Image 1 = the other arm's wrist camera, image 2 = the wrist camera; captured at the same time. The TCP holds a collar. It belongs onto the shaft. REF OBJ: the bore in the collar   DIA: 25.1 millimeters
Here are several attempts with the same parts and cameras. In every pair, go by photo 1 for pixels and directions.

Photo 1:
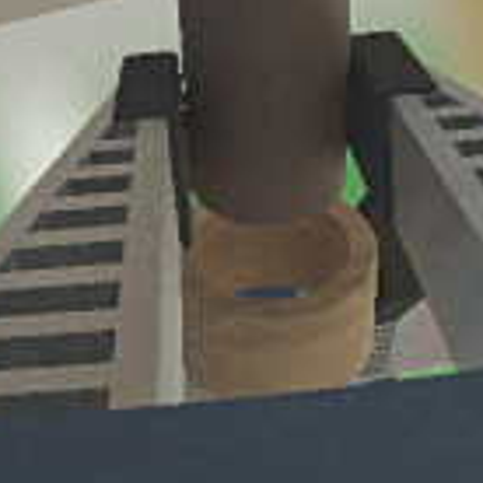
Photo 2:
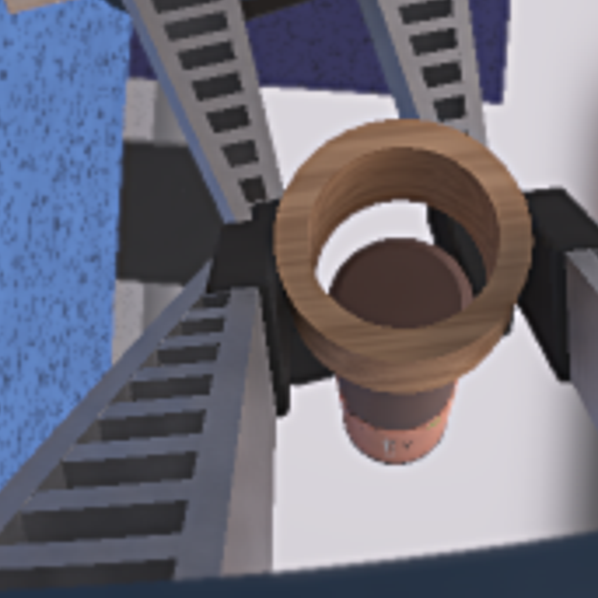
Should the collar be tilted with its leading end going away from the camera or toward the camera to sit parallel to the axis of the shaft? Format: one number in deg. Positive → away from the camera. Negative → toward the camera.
0

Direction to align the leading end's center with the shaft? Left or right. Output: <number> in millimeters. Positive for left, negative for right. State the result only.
0.0

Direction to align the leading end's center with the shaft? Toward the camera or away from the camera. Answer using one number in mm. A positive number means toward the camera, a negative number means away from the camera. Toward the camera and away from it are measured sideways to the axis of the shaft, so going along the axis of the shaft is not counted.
0.0

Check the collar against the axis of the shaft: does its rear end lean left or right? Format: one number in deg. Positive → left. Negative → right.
0
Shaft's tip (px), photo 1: [268, 188]

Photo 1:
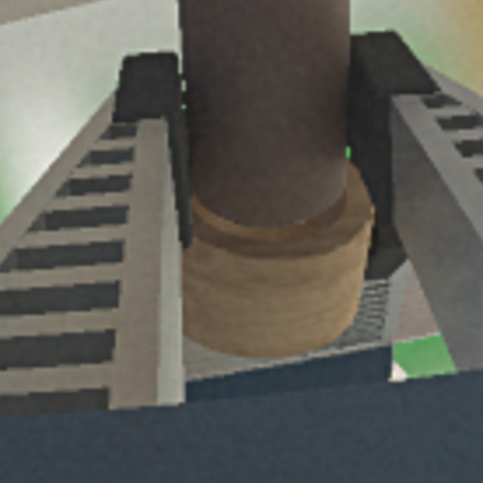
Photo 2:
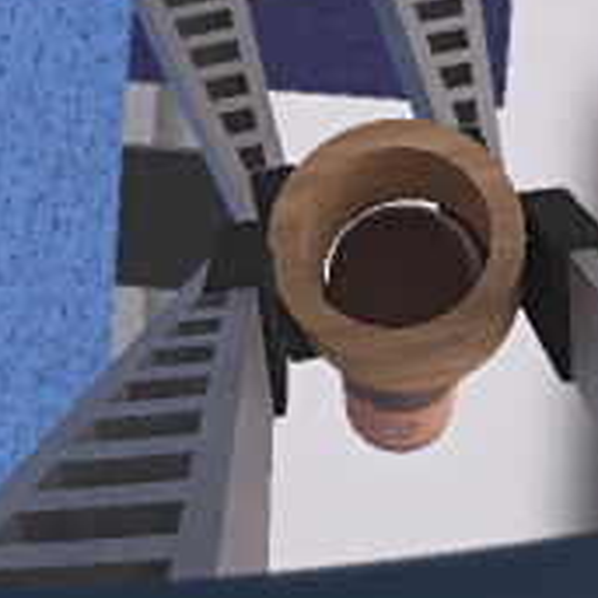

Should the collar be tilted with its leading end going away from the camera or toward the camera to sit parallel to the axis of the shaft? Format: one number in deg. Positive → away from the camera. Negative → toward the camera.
-1

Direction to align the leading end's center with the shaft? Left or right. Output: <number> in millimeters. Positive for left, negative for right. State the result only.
-0.4

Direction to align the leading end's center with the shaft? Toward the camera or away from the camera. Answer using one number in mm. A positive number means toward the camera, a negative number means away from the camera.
+2.0

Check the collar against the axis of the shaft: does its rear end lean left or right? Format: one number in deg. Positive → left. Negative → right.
+6
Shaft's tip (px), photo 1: [268, 188]

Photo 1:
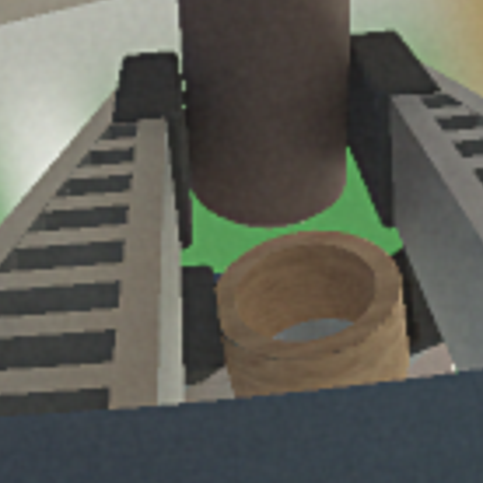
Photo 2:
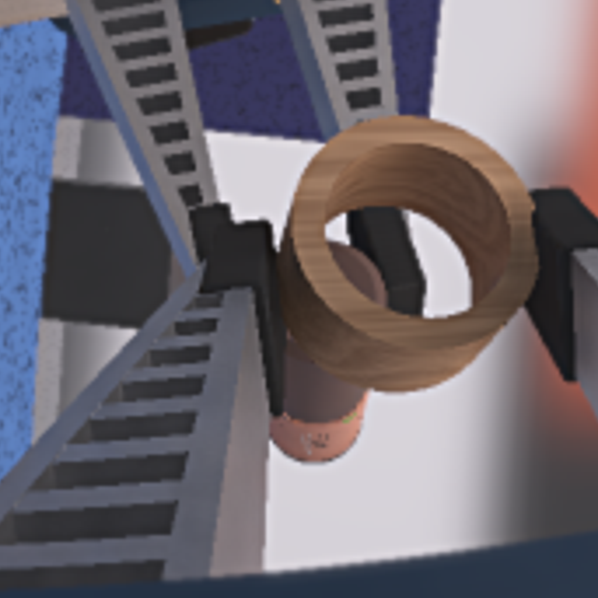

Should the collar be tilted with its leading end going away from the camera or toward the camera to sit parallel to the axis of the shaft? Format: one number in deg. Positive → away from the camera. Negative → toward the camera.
+1

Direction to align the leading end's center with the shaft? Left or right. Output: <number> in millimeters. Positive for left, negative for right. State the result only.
+5.7

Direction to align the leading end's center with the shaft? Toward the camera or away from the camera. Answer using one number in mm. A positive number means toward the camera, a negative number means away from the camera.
+11.4

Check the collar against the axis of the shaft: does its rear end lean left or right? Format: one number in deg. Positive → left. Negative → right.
-8
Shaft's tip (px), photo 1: [268, 188]
